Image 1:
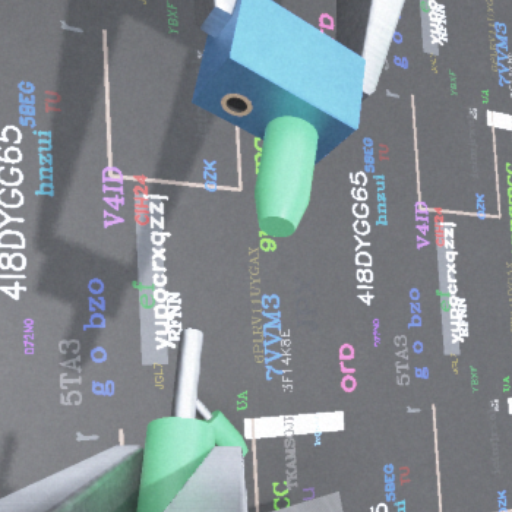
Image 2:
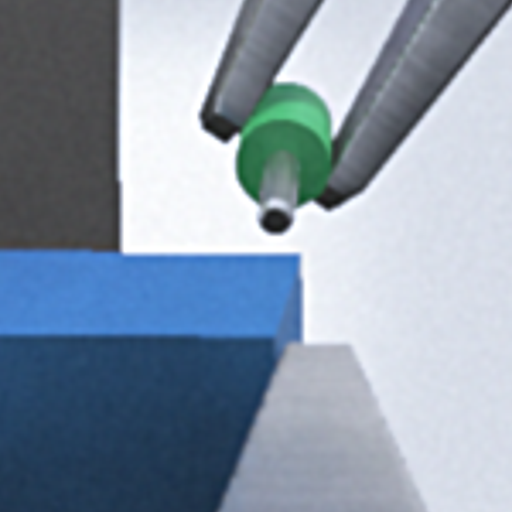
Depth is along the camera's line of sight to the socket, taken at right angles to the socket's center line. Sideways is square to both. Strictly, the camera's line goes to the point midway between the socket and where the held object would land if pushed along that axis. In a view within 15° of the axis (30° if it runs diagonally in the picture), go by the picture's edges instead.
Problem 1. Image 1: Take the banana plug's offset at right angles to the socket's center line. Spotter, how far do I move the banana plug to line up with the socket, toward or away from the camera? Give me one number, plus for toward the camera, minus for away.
+1 mm
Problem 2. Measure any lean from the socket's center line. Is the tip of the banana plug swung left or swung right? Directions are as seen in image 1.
It's swung left.
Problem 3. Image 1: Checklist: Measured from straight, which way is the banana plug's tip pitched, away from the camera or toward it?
The tip is pitched 2.8° away from the camera.
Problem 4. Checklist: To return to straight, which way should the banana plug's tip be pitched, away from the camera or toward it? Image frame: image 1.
The tip should be pitched 2.8° toward the camera.
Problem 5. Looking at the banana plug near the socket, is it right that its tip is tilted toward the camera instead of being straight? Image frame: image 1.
No
